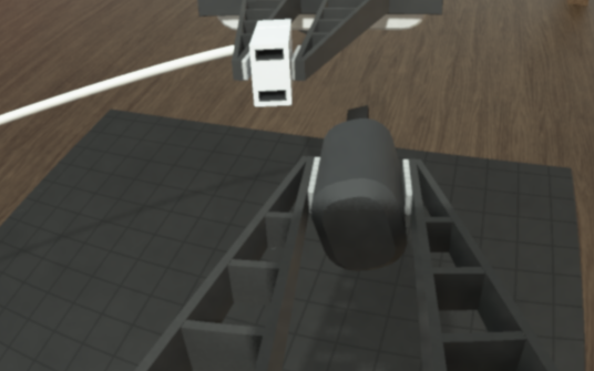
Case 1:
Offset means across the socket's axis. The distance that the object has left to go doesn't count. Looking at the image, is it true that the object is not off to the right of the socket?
No
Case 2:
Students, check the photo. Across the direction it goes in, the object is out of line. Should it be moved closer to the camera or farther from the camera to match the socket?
Closer
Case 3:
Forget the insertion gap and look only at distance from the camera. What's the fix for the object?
Move it toward the camera.
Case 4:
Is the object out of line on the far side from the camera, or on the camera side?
On the far side from the camera, 18 mm.
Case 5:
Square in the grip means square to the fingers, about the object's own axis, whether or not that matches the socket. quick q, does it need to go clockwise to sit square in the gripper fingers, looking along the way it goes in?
yes
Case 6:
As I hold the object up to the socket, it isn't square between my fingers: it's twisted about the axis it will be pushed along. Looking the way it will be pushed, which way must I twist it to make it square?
Clockwise
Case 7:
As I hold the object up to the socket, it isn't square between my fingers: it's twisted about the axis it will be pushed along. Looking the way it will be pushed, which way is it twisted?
Counterclockwise
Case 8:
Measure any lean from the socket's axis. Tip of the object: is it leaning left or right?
Right.
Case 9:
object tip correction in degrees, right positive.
-7
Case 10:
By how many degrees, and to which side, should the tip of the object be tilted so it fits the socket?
7° to the left
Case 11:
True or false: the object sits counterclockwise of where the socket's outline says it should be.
True.
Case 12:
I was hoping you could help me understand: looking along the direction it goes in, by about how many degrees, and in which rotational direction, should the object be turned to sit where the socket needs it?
15° clockwise
